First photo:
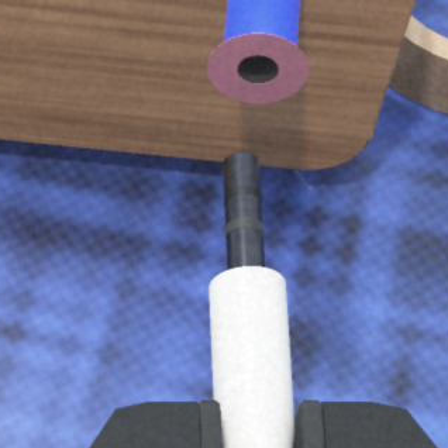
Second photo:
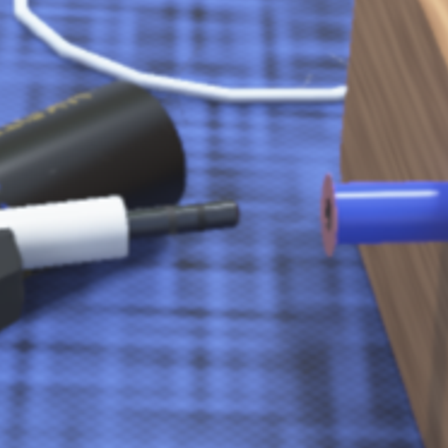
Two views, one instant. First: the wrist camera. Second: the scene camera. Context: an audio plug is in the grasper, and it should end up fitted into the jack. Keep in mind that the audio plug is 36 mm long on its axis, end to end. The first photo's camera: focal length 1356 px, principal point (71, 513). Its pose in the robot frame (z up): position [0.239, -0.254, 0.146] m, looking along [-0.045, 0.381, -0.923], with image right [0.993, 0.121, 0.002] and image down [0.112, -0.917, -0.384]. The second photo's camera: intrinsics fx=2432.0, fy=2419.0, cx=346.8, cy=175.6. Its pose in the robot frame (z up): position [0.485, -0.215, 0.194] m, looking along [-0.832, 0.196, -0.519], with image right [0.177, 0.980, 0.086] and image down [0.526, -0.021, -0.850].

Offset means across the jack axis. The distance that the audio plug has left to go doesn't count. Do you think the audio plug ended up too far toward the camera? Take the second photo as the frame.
No
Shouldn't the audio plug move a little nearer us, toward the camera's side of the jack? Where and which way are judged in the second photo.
Yes
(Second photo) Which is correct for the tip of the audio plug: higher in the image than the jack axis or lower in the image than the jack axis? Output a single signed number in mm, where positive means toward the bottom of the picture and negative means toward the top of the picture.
-0.5
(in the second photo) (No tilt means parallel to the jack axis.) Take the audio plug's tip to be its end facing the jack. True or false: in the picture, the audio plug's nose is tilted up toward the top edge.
True
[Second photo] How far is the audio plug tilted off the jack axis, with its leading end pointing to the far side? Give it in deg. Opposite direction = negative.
5
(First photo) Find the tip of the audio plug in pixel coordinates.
(240, 158)
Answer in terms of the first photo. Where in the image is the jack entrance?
(257, 69)
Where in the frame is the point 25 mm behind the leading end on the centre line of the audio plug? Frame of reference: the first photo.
(252, 394)
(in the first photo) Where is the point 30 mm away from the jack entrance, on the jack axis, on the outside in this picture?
(235, 332)
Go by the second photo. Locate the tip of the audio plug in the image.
(237, 212)
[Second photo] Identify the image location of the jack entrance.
(328, 214)
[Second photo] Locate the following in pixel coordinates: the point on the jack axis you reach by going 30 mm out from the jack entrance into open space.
(76, 220)
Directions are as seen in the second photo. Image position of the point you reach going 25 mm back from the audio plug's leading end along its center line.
(28, 238)
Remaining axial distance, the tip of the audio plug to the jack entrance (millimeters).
10.9 mm
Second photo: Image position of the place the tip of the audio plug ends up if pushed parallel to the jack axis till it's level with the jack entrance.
(327, 210)
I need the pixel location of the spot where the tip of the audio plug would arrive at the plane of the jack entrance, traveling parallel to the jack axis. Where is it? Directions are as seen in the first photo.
(248, 68)
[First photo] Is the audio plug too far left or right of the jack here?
left
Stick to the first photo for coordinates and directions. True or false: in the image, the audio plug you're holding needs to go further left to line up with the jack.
False
